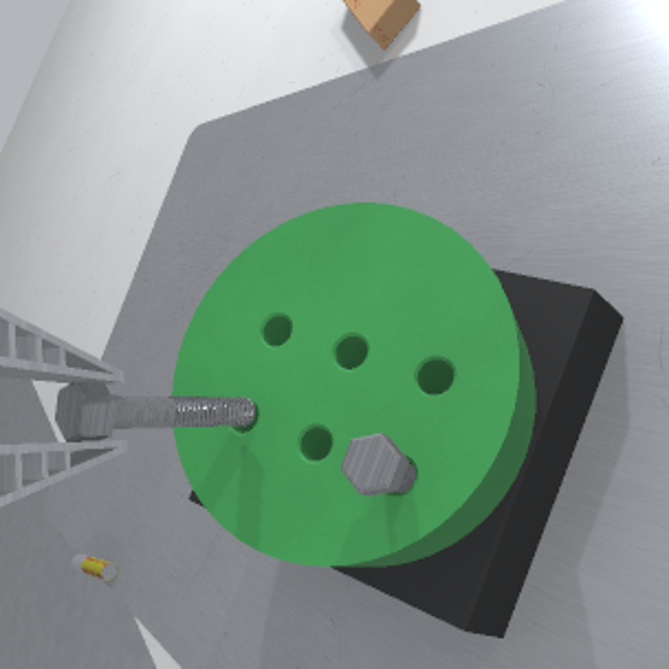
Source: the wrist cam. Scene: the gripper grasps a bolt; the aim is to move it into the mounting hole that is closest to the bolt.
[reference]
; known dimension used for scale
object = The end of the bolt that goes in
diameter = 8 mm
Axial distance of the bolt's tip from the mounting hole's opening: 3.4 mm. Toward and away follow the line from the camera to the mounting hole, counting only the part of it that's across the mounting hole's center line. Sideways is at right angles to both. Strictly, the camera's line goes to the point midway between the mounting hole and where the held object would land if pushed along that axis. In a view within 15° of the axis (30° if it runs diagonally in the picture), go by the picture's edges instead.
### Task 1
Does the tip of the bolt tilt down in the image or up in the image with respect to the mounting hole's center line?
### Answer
Up
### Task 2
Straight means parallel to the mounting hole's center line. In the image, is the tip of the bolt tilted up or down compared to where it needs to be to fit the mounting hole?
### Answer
up
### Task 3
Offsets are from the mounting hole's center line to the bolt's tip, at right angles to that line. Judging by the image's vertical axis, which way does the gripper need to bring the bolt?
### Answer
Down
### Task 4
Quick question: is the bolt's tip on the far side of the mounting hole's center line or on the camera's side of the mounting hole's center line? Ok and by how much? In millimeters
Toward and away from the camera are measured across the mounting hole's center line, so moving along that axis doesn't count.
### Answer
Camera's side, 3 mm
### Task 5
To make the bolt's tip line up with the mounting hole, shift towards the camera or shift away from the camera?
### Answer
Away
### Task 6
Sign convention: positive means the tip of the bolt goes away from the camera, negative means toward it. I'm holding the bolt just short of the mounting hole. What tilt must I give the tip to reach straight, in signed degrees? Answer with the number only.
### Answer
11
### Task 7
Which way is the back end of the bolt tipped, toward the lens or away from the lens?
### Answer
Away from the lens
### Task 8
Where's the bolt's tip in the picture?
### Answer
(245, 411)
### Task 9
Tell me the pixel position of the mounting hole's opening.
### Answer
(242, 416)
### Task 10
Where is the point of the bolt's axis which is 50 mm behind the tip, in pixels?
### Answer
(83, 412)
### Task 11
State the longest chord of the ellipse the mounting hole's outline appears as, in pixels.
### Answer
33 px
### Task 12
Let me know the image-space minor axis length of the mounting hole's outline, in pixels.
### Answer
27 px
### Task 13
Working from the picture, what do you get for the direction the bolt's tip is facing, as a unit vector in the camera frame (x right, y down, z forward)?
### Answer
[0.66, -0.03, 0.75]
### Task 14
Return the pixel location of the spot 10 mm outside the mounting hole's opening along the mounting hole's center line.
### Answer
(223, 408)
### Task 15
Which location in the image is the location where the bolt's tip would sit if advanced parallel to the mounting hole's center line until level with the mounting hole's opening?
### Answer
(251, 413)
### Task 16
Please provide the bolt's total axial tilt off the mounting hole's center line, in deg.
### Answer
20°
